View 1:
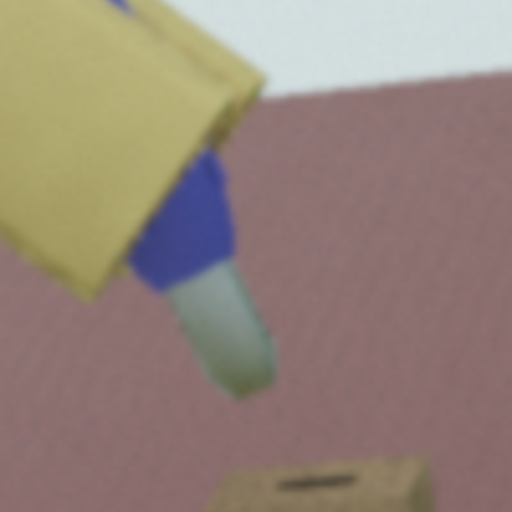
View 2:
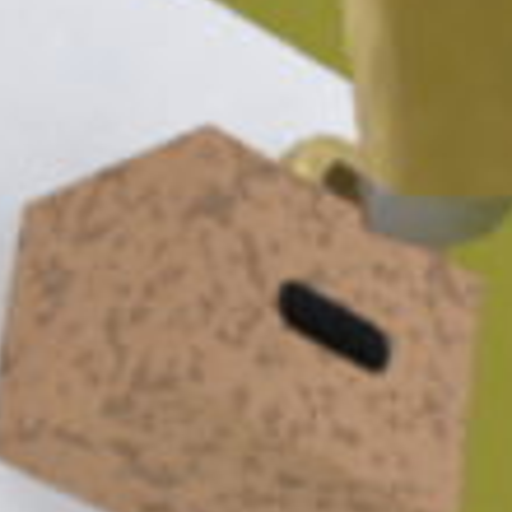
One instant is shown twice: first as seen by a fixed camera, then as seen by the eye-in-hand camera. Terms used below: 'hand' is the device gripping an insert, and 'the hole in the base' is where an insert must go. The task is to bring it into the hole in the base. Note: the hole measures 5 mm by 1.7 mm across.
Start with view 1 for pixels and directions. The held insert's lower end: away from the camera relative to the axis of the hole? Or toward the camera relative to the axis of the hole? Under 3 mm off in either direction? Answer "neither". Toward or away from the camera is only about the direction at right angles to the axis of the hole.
neither

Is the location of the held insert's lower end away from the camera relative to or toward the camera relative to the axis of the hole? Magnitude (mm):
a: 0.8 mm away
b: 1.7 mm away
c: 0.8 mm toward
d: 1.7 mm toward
a

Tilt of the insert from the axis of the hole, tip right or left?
Right

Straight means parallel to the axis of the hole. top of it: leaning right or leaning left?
left

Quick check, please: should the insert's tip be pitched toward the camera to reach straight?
No

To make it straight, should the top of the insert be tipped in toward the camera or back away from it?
It should be tipped 10 degrees in toward the camera.

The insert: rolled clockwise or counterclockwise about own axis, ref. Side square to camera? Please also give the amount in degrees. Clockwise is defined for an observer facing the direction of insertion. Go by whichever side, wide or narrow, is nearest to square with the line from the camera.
Unclear from this view: probably between 40° clockwise and 9° clockwise. A closer look or another angle would help.

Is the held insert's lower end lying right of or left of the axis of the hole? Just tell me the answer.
Left

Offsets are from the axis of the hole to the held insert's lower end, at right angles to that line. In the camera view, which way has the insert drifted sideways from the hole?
To the left
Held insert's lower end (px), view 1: x=256, y=392
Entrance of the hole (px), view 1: x=316, y=483
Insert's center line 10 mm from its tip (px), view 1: x=184, y=248
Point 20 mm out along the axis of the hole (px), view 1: x=274, y=170
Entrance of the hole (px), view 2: x=334, y=327
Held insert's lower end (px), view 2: x=402, y=232
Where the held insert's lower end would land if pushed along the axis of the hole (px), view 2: x=268, y=285
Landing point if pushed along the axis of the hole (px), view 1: x=269, y=486

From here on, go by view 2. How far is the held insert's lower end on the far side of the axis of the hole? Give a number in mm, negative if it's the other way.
-2.2

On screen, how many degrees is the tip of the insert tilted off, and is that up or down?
17°, down

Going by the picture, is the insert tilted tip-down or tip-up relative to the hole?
tip-down
